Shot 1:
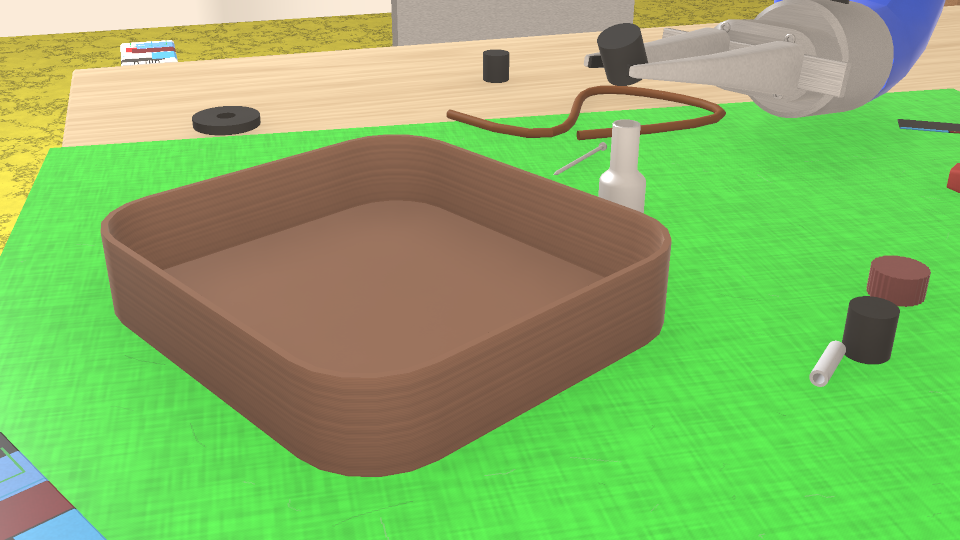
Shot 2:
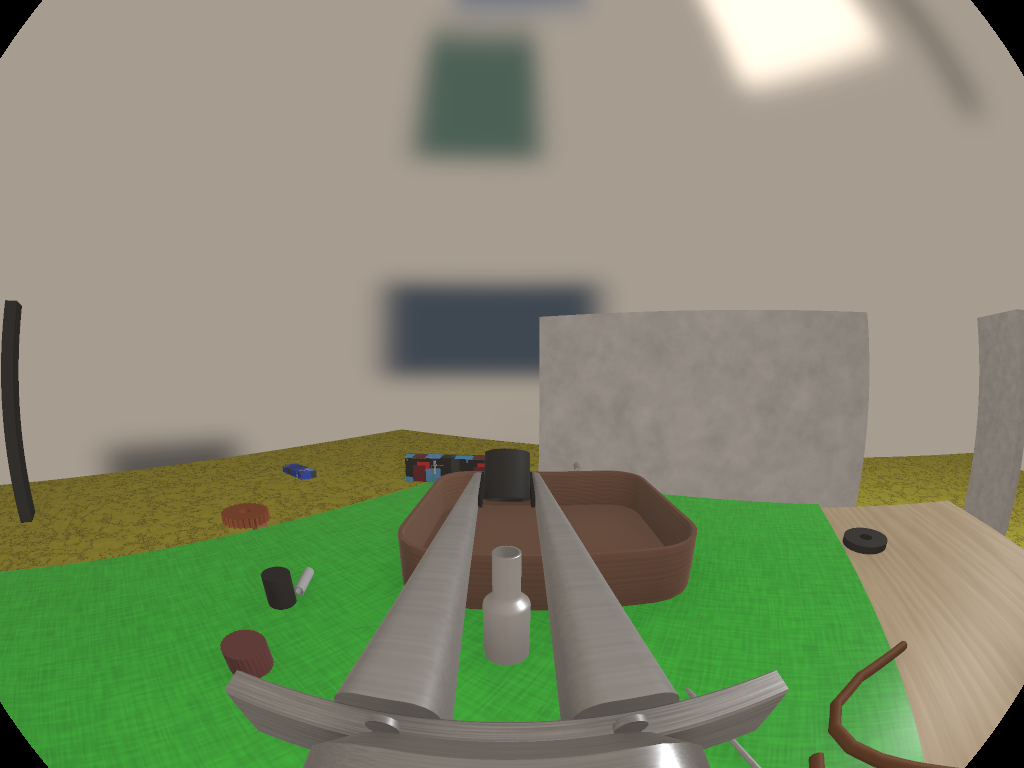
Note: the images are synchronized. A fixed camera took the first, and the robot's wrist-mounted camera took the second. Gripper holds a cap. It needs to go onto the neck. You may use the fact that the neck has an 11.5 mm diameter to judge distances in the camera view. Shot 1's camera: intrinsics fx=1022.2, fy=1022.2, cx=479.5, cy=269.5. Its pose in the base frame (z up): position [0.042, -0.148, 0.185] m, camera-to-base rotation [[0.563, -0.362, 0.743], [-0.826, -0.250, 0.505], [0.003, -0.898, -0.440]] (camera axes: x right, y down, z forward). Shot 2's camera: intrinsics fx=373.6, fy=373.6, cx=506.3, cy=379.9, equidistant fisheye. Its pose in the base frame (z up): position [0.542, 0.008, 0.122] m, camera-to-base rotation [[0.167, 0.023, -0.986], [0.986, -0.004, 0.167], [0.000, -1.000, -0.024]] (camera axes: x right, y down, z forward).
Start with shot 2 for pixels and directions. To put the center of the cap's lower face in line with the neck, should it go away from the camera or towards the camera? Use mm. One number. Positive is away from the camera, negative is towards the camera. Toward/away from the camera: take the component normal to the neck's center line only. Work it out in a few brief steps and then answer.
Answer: Shot 2: bottom at (506, 500), neck at (506, 551)
Shot 1: bottom at (628, 73), neck at (626, 123)
Let g be the gap along the axis, d the offset away from shot 2's camera, and s the offset to the right in shot 2
s ≈ -0.1 mm
In shot 2 it looks 19.6 mm out along the axis: 0.89 g + 0.46 d = 19.6
In shot 1 it looks 20.0 mm out along the axis: 0.95 g - 0.25 d + 0.18 s = 20.0
Solving: g = 21.4 mm, d = 1.2 mm
Final answer: -1.2
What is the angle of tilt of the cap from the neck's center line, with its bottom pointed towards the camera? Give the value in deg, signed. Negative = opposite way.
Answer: 25
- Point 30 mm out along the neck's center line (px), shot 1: (631, 51)
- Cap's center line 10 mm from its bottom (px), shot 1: (623, 52)
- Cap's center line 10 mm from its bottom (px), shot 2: (507, 474)
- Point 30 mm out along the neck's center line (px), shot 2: (506, 479)
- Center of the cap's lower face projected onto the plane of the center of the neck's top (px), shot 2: (506, 550)
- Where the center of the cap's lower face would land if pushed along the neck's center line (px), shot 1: (624, 124)
